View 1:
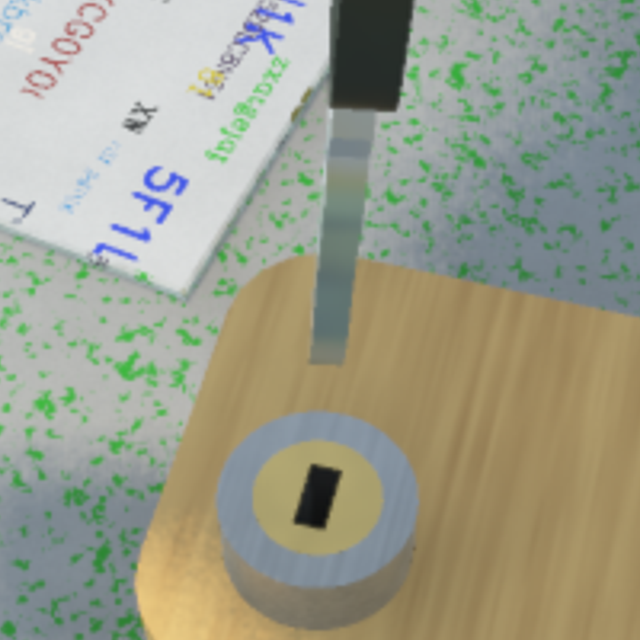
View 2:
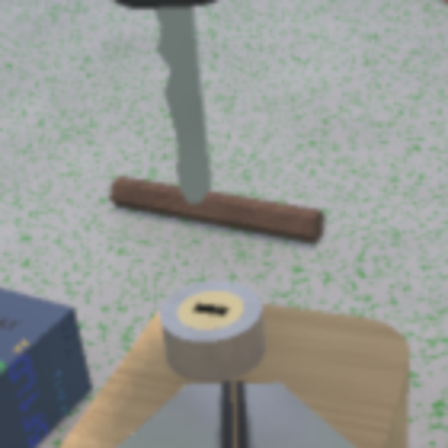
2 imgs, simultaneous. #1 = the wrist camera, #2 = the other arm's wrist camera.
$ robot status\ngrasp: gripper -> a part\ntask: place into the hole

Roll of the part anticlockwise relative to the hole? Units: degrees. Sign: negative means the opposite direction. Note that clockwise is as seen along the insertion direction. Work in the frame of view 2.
14

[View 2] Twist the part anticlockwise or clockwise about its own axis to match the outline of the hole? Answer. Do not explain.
Clockwise

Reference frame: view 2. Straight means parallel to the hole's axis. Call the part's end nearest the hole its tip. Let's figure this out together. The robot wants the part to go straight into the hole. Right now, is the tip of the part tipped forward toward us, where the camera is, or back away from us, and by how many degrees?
Back away from us, 4 degrees.

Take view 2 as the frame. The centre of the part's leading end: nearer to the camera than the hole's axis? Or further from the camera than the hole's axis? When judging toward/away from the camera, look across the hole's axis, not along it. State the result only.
Nearer
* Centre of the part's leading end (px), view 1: (325, 355)
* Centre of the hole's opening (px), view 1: (317, 496)
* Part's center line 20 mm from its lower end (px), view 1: (344, 183)
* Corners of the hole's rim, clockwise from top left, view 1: (310, 463), (342, 470), (324, 531), (292, 523)
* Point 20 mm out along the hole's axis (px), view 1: (316, 377)
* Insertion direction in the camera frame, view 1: [-0.04, 0.48, 0.88]
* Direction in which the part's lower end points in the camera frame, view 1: [-0.10, 0.49, 0.87]
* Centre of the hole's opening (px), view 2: (210, 309)
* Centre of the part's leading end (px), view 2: (195, 199)
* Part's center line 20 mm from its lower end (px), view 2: (181, 90)
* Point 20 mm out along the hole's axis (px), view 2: (199, 214)
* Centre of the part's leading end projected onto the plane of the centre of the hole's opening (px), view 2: (209, 312)
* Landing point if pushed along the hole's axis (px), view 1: (325, 498)

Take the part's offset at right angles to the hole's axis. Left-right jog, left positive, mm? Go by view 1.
0.7 mm
